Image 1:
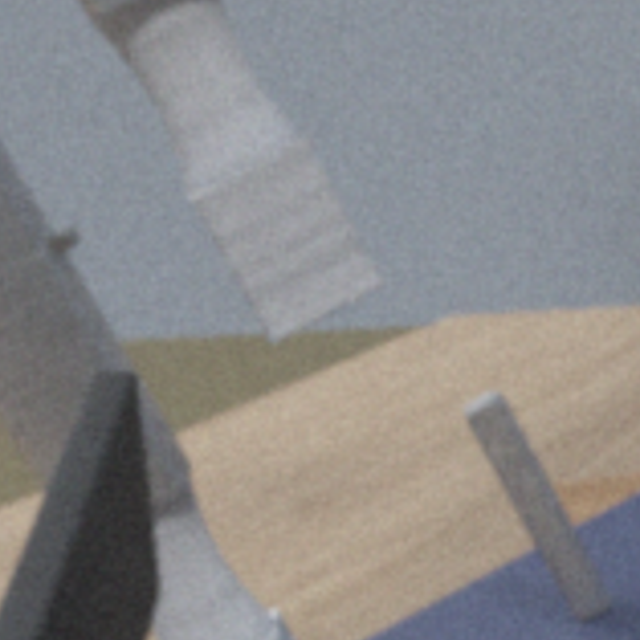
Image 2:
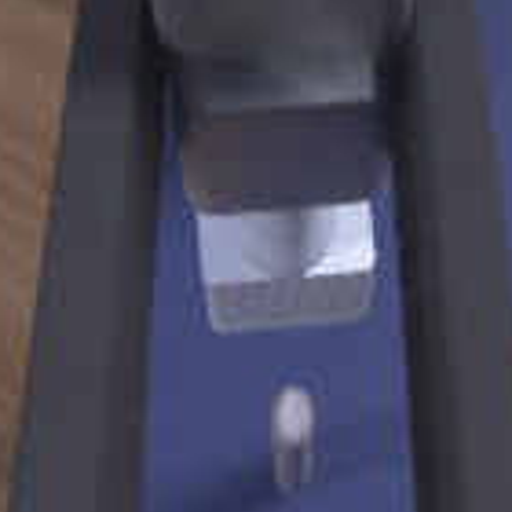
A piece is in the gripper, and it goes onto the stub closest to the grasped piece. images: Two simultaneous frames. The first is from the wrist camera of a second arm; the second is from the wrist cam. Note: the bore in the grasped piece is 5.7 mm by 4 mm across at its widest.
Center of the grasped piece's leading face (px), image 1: [323, 309]
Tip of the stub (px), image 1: [480, 399]
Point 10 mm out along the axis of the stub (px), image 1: [440, 325]
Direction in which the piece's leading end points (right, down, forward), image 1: [0.45, 0.85, 0.25]
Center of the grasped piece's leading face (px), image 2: [282, 239]
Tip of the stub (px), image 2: [292, 415]
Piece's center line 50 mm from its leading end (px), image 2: [277, 48]
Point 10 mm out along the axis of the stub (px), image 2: [293, 393]
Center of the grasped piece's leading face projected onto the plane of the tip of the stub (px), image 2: [282, 290]
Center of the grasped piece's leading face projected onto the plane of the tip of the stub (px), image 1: [399, 445]
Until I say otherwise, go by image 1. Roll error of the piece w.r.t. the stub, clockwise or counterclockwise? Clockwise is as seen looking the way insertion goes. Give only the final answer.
Counterclockwise
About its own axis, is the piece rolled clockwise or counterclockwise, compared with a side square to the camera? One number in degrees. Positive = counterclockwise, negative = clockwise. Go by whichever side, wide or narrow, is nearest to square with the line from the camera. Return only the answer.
+2.1
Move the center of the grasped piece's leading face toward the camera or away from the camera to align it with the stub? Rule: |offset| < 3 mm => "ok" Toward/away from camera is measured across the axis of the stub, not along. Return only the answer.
ok
